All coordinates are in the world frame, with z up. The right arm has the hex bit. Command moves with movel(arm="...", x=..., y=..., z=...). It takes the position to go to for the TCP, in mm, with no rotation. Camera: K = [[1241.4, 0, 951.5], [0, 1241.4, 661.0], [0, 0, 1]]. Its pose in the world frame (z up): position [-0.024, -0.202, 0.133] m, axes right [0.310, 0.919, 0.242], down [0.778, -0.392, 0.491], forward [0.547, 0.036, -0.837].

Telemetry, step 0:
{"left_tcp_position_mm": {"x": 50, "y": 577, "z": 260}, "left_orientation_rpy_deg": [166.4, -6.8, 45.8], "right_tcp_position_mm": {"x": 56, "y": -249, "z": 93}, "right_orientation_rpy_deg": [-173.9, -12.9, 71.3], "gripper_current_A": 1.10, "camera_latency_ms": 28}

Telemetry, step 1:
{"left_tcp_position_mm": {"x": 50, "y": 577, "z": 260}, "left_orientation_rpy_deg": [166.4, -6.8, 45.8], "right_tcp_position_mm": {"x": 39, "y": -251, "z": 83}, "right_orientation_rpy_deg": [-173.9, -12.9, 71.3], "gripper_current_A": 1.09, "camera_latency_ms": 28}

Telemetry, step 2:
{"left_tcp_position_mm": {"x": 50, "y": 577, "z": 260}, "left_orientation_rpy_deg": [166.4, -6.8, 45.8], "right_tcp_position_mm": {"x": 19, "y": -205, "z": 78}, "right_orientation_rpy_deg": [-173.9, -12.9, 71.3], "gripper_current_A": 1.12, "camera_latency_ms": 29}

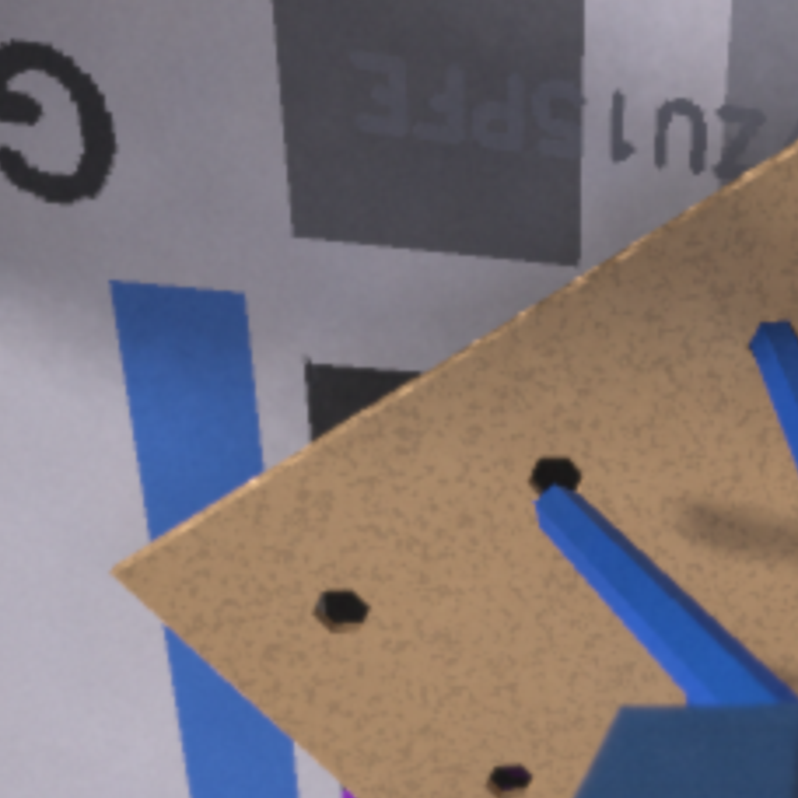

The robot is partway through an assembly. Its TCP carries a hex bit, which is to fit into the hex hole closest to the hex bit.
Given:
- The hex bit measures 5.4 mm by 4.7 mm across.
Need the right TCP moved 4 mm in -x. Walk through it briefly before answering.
Now at {"x": 19, "y": -205, "z": 78}
Move by {"x": -4, "y": 0, "z": 0}
x: 19 - 4 = 15
y: -205 + 0 = -205
z: 78 + 0 = 78
So: movel(arm="right", x=15, y=-205, z=78)
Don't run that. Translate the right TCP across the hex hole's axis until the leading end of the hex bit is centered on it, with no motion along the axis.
movel(arm="right", x=18, y=-205, z=78)
